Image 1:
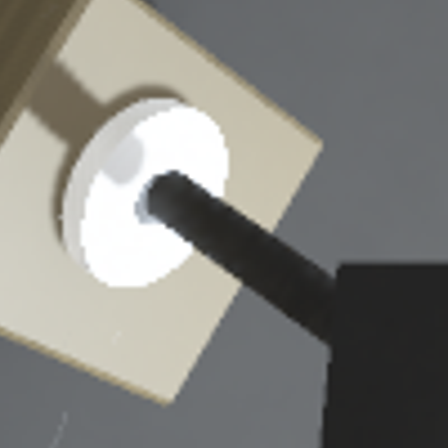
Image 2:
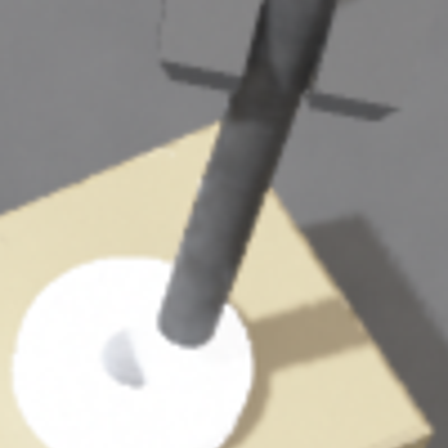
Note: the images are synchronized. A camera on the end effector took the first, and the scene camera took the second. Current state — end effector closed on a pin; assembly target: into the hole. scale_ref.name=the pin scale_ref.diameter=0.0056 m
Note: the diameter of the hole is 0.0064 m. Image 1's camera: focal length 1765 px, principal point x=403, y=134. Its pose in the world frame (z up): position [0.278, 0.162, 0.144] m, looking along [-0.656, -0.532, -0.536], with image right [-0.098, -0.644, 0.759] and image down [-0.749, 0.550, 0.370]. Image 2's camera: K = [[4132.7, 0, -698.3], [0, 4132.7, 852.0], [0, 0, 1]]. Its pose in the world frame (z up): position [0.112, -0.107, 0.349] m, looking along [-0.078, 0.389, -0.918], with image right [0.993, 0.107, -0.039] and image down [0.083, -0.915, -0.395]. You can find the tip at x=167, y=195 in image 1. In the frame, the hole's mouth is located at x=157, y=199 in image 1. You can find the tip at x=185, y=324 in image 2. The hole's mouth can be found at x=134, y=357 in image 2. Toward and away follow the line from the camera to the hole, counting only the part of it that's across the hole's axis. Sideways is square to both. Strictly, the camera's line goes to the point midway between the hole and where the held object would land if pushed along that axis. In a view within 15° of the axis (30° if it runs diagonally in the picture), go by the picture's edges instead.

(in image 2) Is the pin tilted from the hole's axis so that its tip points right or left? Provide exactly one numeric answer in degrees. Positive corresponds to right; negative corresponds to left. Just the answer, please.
-2
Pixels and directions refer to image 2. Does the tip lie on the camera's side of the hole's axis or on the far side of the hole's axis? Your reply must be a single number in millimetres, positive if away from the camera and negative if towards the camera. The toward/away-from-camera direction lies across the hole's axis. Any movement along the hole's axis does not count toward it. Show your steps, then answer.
Image 2: tip at x=185, y=324, hole at x=134, y=357
Image 1: tip at x=167, y=195, hole at x=157, y=199
Let g be the gap along the axis, d the offset away from image 2's camera, and s the offset to the right in image 2
s ≈ 3.4 mm
In image 2 it looks 3.9 mm out along the axis: 0.52 g + 0.86 d - 0.01 s = 3.9
In image 1 it looks 0.7 mm out along the axis: 0.78 g - 0.44 d - 0.44 s = 0.7
Solving: g = 4.0 mm, d = 2.1 mm
Answer: 2.1
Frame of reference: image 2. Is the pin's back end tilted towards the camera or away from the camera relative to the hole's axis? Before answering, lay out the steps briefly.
If it were straight, the pin would be seen about 32° from end-on
It's seen about 40° from end-on
Its back end leans 40 - 32 = 8° away from the camera, so its tip points towards the camera
Answer: Away
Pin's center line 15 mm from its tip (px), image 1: x=257, y=259
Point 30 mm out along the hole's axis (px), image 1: x=370, y=320
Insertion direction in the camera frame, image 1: [-0.76, -0.37, 0.54]
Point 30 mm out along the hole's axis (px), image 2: x=188, y=172
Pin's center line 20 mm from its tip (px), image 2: x=237, y=178
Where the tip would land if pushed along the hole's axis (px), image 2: x=178, y=347
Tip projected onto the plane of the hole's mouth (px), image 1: x=141, y=179
